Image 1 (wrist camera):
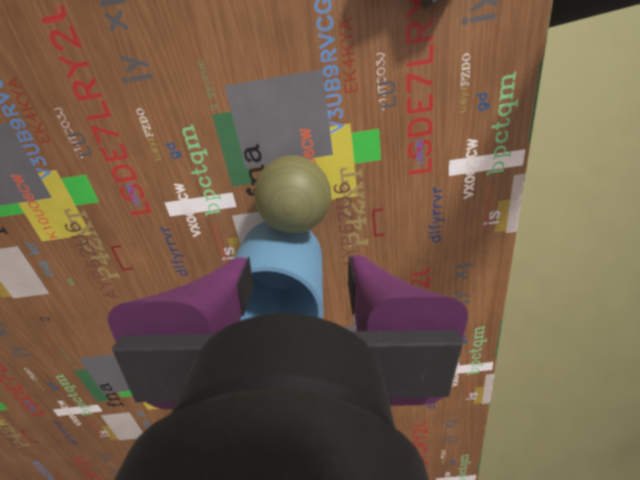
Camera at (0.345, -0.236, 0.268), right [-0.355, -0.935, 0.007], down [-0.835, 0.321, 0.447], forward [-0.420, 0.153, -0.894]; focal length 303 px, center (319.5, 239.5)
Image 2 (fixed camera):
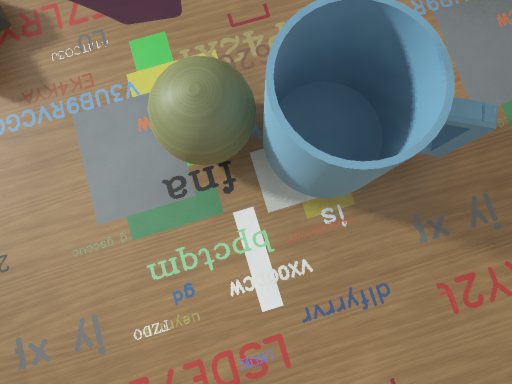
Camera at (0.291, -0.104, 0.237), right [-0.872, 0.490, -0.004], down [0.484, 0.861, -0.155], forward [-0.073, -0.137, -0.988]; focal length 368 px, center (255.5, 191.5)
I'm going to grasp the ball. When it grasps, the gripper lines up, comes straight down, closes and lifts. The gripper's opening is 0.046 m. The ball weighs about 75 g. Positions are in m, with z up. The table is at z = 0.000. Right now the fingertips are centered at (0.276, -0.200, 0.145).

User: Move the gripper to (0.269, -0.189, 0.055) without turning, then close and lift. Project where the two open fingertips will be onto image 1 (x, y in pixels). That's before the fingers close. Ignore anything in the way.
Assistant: (265, 219) and (326, 218)

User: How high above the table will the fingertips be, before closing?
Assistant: 0.055 m

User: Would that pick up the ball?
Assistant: No.

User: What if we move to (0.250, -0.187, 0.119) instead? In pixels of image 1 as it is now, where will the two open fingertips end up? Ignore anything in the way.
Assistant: (259, 288) and (336, 287)

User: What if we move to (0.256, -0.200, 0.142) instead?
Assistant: (270, 299) and (359, 297)
